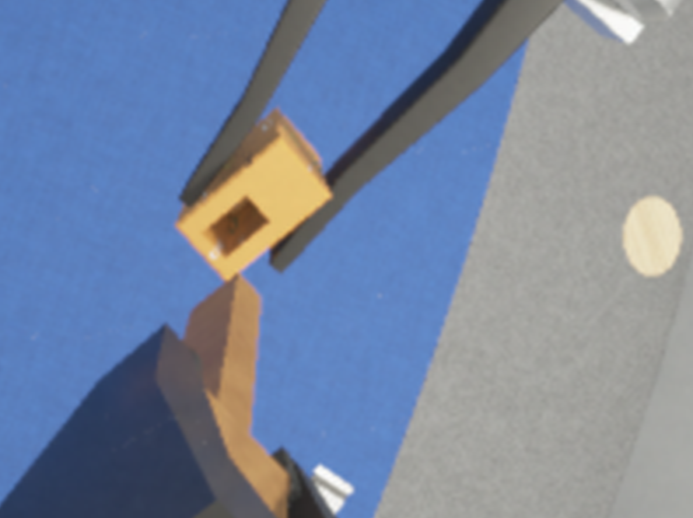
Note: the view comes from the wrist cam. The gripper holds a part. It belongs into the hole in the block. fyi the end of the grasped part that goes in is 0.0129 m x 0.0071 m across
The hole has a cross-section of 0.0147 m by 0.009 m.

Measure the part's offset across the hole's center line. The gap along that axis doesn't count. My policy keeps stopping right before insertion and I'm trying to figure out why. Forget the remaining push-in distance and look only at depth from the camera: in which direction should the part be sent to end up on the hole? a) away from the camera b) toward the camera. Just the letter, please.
b

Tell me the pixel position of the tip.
(225, 303)

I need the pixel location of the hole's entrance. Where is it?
(235, 227)

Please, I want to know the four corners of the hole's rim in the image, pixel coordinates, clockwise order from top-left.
(201, 232), (246, 194), (270, 221), (225, 259)

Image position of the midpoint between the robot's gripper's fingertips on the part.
(209, 429)

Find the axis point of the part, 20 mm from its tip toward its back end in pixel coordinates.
(218, 341)

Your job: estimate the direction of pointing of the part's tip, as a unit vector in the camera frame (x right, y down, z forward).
[0.13, -0.28, 0.95]

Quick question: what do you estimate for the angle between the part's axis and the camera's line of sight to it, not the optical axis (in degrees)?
21

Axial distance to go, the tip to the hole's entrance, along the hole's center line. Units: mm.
Unclear at this size: about 36 to 59 mm. A closer look would help.

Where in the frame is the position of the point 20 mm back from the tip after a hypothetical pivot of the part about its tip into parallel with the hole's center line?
(220, 340)

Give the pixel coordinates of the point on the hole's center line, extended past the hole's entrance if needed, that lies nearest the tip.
(228, 276)

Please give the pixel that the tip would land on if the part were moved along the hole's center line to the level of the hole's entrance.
(233, 249)
